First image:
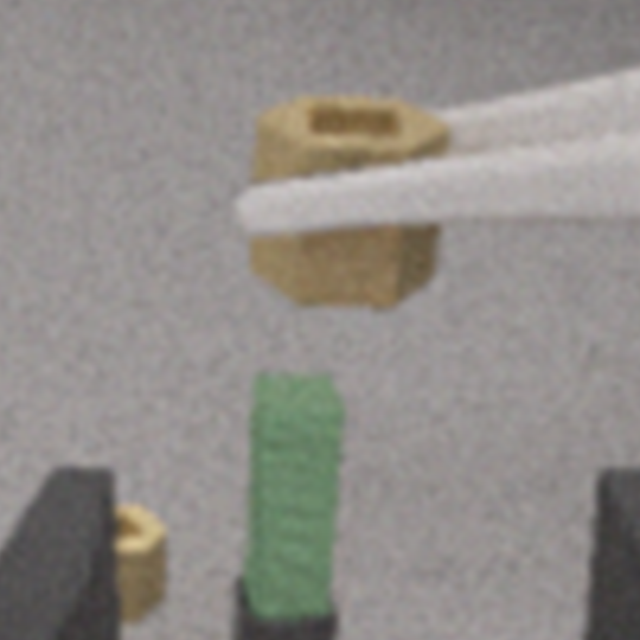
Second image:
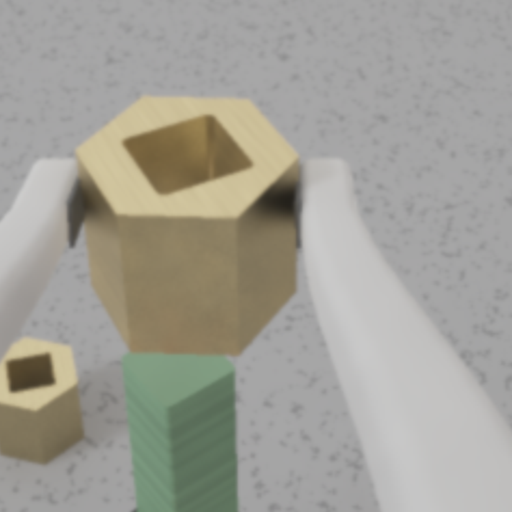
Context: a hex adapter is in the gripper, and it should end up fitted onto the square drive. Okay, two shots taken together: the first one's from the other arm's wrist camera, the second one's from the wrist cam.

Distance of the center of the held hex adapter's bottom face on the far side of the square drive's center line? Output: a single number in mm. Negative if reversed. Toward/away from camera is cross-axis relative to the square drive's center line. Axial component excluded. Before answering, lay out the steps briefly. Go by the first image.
The first image: leading end at (342, 276), square drive at (298, 391)
The second image: leading end at (193, 290), square drive at (177, 362)
Let g be the gap along the axis, d the offset away from the first image's camera, and s the offset to the right in the first image
s ≈ 5.6 mm
In the first image it looks 17.7 mm out along the axis: 0.9 g + 0.44 d - 0.01 s = 17.7
In the second image it looks 2.8 mm across the axis (right is positive): 0.95 d + 0.32 s = 2.8
Solving: g = 19.2 mm, d = 1.1 mm
So: 1.1
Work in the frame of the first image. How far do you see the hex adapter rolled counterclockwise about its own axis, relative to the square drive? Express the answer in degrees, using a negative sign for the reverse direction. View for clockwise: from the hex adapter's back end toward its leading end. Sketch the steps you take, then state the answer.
Across its leading end, its midline runs from (255, 272) to (429, 280)
Matched to the square drive, that would run from (256, 278) to (427, 273)
So it's rolled about 10° clockwise
So: -10
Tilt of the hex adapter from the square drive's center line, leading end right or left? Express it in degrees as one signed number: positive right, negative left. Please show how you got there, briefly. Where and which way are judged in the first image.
Leading end at (342, 276)
20 mm back along its center line: (352, 146)
If it were straight, that would be at (352, 146)
The difference has a component of 0.0 px right
At about 6.92 px/mm, that's 0.0 / 6.92 = 0.0 mm
Its back end leans asin(0.0 / 20) = 0° that way
So: 0
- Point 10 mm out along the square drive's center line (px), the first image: (301, 332)
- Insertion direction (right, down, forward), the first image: [-0.04, 0.84, 0.54]
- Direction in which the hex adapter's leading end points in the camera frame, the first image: [-0.04, 0.84, 0.54]
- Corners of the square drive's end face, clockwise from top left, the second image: (118, 357), (188, 320), (237, 368), (166, 408)
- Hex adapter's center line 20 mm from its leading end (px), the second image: (187, 175)
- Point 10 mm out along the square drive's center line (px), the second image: (174, 314)
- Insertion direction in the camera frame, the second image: [0.00, 0.80, 0.60]
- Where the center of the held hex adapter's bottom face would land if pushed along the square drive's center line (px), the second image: (198, 386)
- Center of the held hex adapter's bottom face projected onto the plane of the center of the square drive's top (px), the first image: (333, 390)
